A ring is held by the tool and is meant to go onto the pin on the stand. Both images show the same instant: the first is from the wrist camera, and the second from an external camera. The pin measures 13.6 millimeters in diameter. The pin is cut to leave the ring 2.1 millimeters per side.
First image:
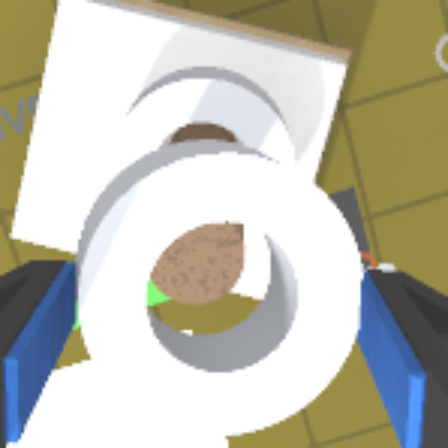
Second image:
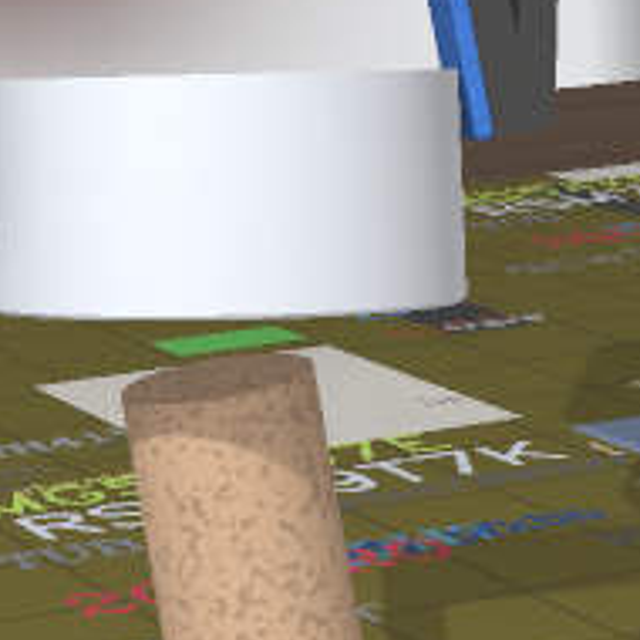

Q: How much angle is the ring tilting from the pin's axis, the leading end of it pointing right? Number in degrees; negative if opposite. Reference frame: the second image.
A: -8
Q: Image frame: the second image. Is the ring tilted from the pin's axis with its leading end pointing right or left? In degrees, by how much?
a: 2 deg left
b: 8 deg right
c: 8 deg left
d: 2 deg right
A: c
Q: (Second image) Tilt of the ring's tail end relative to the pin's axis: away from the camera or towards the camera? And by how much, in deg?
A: Away, 7 deg
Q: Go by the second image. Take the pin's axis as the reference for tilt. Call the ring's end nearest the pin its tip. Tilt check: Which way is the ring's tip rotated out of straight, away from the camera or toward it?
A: The tip is rotated 7° toward the camera.
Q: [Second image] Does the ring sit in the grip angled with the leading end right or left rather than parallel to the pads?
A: Left
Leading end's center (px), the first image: (203, 268)
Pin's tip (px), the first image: (194, 256)
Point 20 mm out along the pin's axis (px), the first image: (189, 309)
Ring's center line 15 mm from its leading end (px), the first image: (221, 296)
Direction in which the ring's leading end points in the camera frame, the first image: [-0.09, -0.19, 0.98]
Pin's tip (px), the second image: (216, 378)
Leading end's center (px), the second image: (223, 303)
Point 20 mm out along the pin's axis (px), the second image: (167, 95)
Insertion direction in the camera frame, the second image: [0.17, 0.98, 0.01]
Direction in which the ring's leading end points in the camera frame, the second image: [0.02, 0.99, -0.10]
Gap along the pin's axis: 0.5 cm
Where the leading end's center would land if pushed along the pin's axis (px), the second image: (235, 374)
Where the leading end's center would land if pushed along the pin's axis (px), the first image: (204, 256)
